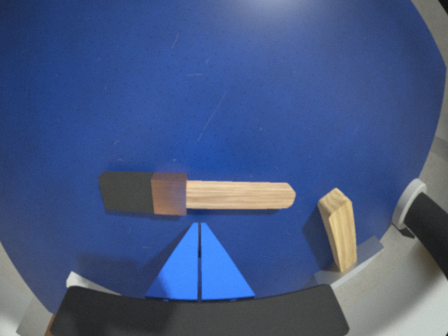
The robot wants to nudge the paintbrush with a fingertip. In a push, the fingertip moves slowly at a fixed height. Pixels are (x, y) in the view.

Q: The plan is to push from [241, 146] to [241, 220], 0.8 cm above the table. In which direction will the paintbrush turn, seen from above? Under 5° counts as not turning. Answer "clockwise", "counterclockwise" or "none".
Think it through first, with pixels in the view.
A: In the view, it goes mostly down.
The center of mass is at [187, 194].
The push's line passes right of the center of mass.
Pushing down, right of the center of mass, turns it clockwise.
Answer: clockwise
